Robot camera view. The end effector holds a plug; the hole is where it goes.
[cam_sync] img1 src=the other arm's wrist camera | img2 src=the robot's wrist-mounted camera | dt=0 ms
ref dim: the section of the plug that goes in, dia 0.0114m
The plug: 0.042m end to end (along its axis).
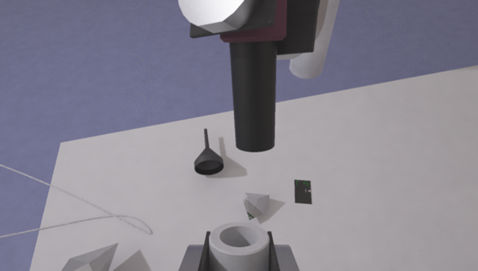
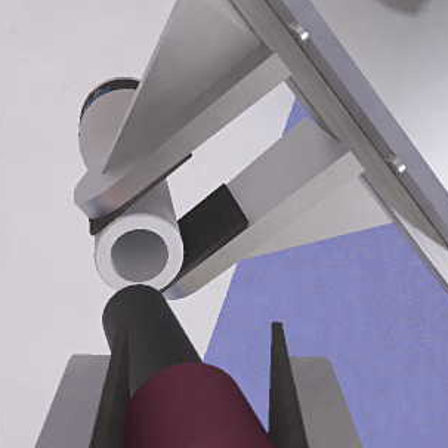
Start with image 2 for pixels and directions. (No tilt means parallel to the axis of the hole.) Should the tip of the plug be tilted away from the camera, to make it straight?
No
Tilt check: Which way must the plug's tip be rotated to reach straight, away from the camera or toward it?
The tip must be rotated 3° toward the camera.
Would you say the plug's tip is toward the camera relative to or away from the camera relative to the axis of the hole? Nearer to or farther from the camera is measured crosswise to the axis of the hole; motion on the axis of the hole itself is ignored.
toward
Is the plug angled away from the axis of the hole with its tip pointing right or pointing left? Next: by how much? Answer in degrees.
left, 10 degrees
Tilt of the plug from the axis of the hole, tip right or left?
left
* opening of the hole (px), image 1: (239, 235)
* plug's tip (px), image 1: (255, 144)
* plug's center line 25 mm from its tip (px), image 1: (253, 49)
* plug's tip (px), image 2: (135, 315)
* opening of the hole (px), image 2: (139, 255)
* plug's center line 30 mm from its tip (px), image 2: (188, 434)
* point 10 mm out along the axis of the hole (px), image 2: (142, 281)
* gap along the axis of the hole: 27.6 mm
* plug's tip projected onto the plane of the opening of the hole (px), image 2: (128, 238)
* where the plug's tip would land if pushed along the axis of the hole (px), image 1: (253, 237)
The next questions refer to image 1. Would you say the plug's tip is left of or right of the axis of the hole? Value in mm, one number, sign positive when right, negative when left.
4.3
